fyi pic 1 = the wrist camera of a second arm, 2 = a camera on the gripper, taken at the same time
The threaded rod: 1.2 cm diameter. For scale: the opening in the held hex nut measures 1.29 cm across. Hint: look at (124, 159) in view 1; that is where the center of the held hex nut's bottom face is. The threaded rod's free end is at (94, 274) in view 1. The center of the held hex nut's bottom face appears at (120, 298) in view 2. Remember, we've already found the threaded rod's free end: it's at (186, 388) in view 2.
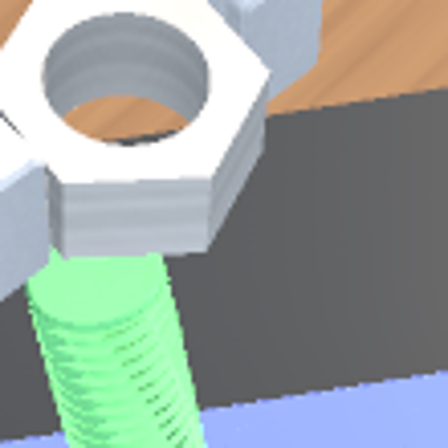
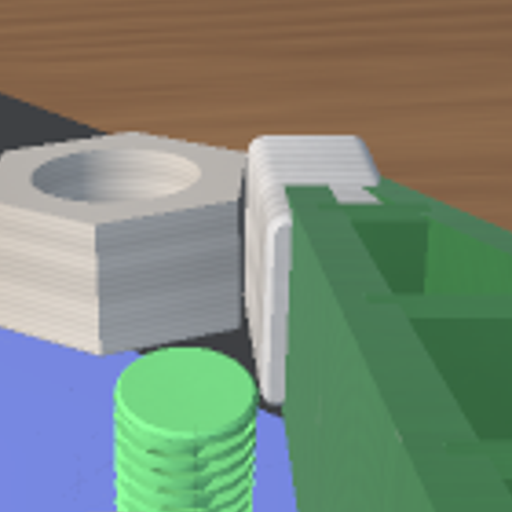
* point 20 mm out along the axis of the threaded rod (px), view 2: (191, 178)
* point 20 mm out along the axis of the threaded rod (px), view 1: (48, 93)
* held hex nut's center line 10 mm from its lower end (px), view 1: (126, 79)
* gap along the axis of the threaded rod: 9 mm

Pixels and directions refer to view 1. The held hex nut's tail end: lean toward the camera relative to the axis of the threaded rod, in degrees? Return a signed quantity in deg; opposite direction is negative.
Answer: 11

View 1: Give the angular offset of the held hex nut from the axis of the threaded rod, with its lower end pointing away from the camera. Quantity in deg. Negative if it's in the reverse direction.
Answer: 11
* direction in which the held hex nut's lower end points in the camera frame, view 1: [-0.10, 0.49, 0.87]

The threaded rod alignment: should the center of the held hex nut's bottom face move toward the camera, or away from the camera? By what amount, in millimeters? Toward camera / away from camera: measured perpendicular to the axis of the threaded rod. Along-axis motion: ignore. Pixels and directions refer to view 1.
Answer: 3 mm toward

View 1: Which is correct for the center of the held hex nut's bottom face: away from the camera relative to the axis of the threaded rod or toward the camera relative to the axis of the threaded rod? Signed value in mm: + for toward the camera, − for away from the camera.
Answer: -3

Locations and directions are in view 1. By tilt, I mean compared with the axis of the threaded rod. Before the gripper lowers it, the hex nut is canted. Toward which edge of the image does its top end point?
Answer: Right
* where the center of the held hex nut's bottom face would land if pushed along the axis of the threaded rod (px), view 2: (120, 389)
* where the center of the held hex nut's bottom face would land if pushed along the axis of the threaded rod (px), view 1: (142, 237)
